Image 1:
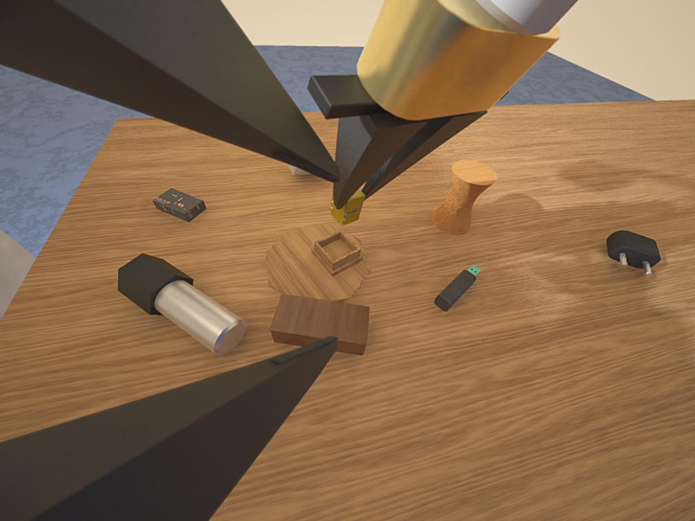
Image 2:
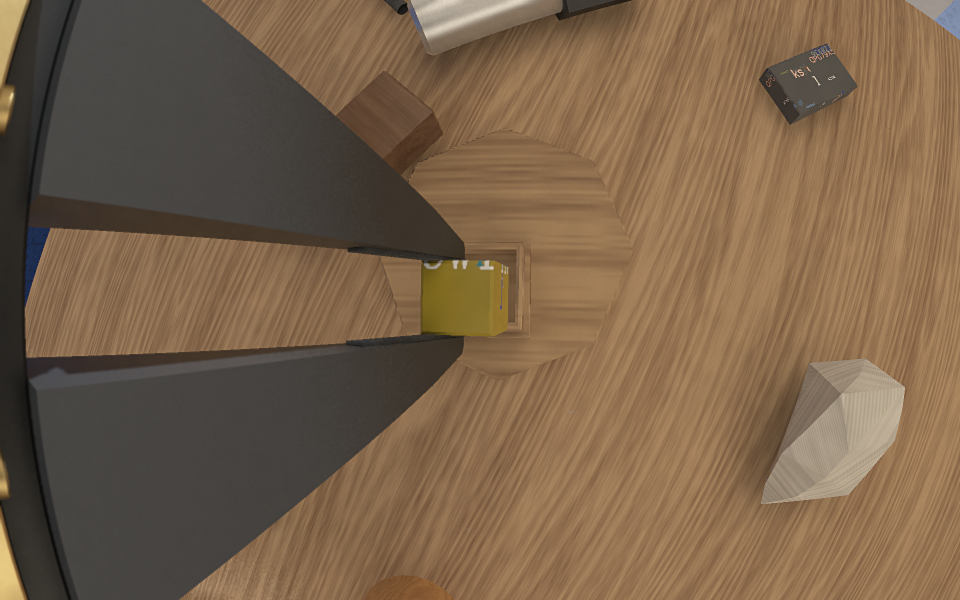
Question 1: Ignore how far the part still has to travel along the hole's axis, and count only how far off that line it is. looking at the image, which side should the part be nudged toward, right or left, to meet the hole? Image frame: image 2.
left

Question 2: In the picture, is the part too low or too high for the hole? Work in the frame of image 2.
It's too low in the picture.

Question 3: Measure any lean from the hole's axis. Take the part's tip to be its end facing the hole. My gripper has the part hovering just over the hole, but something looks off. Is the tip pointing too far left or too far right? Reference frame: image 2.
Too far right.

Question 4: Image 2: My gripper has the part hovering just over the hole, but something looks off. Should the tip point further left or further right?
Further left.

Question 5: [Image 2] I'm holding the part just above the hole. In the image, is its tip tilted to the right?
Yes

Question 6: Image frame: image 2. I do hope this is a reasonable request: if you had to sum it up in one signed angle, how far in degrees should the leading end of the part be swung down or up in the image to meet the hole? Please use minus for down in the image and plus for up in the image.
-6°

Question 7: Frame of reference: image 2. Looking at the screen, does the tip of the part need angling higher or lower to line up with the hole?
Lower

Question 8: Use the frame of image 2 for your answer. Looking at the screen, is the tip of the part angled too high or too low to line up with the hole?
Too high
